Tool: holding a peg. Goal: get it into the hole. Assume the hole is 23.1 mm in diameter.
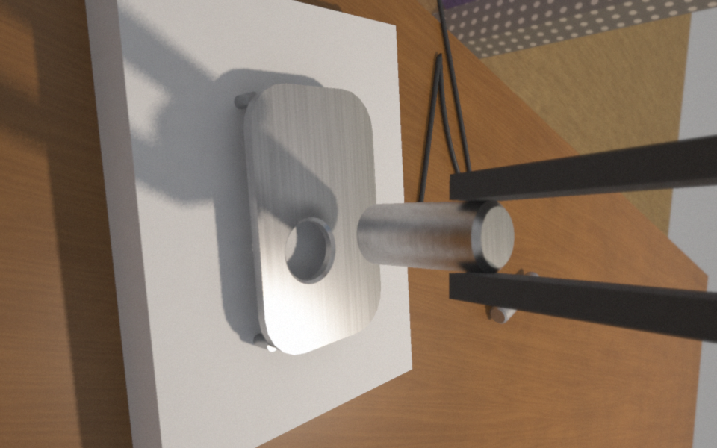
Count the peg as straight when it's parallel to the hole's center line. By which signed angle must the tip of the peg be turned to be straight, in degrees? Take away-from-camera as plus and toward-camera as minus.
-2°

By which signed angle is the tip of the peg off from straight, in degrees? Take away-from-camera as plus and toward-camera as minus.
+2°

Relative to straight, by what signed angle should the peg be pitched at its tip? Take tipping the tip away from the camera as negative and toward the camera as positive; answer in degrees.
+2°

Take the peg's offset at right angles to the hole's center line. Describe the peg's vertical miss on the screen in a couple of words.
Too far up

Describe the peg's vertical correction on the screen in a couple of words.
Move it down

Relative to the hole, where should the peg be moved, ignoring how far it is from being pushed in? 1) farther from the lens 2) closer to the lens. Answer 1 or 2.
2
